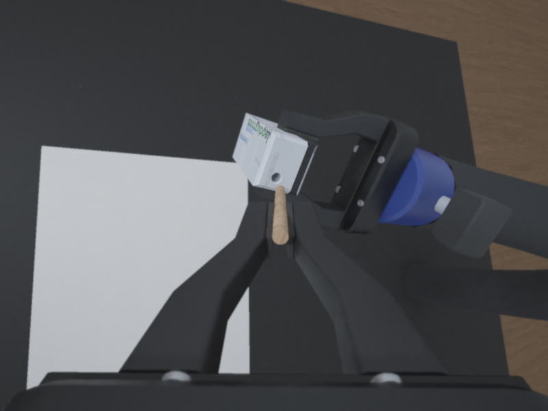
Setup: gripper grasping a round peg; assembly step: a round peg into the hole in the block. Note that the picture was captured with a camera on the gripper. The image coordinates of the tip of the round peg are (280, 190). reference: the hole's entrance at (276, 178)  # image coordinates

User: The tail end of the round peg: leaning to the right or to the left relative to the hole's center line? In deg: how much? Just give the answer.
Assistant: 20° left
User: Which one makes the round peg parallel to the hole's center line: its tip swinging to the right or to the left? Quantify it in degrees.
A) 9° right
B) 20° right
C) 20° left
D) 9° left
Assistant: C
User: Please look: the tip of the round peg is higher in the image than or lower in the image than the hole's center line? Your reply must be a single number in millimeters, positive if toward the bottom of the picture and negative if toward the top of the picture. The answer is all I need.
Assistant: 6
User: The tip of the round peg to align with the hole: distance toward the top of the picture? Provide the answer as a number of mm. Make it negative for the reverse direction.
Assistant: 6
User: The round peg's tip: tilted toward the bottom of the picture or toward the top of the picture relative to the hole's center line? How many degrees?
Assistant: 11° down
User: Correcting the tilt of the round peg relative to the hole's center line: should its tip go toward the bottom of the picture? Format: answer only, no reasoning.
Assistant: no
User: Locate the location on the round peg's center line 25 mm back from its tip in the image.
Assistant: (280, 202)
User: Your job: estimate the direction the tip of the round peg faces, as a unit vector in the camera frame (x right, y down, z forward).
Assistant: [0.02, -0.27, 0.96]
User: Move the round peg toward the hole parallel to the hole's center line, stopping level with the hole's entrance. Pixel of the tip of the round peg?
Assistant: (277, 187)
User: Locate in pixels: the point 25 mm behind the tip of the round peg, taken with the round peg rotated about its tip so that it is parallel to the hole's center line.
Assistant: (298, 210)
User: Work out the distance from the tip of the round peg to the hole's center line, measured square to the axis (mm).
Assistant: 6
